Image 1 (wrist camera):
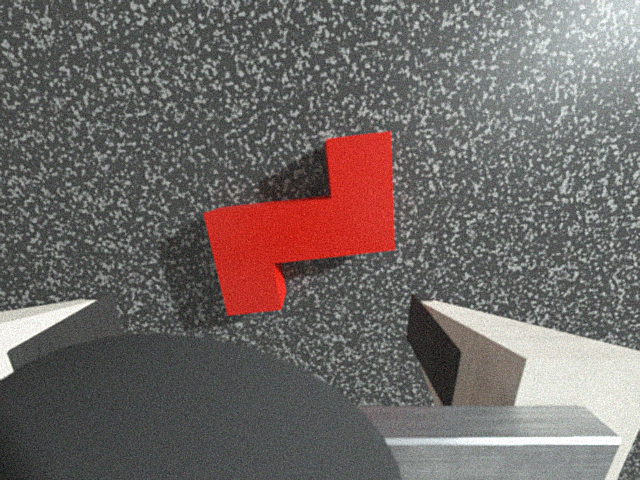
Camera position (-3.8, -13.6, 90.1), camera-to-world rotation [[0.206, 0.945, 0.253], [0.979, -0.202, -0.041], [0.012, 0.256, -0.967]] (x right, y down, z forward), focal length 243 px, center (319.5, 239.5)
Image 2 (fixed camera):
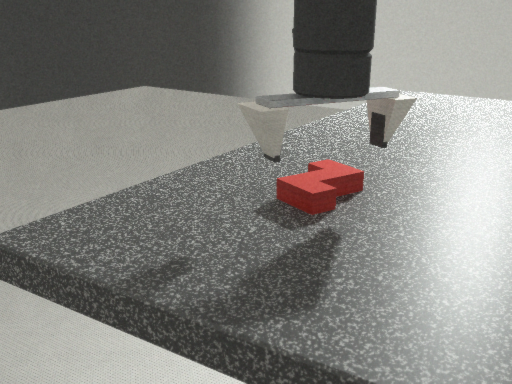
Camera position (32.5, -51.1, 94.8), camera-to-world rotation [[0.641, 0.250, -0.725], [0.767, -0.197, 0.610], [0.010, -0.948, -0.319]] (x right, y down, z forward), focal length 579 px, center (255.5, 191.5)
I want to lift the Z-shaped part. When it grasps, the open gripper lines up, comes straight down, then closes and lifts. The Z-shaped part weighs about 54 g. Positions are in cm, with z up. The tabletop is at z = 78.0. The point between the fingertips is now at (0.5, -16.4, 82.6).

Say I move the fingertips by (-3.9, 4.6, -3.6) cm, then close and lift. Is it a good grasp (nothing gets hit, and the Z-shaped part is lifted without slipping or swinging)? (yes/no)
yes
